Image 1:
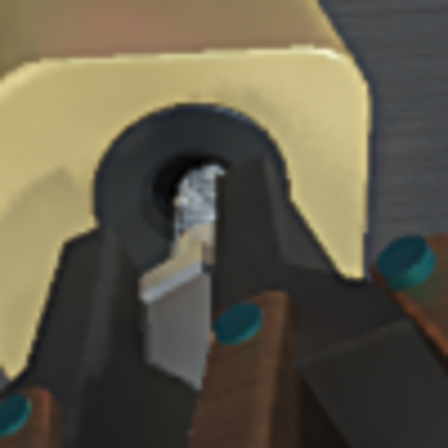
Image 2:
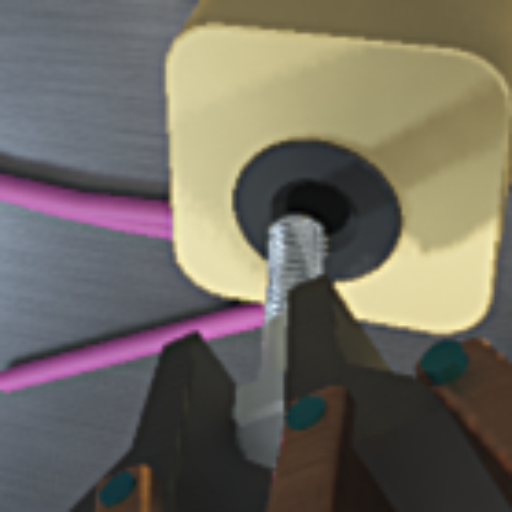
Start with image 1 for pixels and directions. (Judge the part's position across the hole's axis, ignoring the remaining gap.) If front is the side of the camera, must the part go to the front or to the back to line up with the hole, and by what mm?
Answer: To the back, 1 mm.

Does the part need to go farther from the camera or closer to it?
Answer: Farther from the camera, by 1 mm.

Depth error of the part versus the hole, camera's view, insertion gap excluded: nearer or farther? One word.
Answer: nearer

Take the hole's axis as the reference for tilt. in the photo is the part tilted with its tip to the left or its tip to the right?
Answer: right

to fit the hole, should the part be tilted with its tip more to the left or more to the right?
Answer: left

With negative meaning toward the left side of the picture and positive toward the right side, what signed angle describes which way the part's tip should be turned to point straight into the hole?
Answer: -8°

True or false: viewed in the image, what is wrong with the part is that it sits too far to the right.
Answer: True

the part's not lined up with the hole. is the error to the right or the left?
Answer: to the right

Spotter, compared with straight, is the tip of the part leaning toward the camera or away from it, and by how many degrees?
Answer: Away from the camera, 10°

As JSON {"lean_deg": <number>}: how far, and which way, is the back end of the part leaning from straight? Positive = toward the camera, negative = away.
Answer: {"lean_deg": 10}
